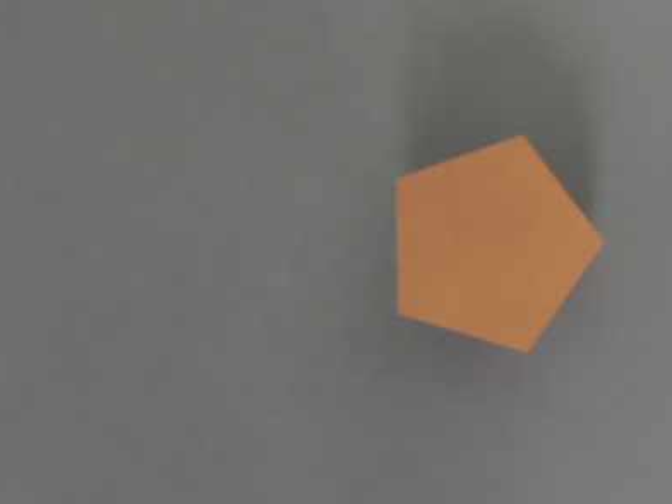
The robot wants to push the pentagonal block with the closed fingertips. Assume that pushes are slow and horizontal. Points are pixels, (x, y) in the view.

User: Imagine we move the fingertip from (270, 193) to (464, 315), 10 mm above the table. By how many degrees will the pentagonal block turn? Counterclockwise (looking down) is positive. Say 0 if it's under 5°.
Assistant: 32
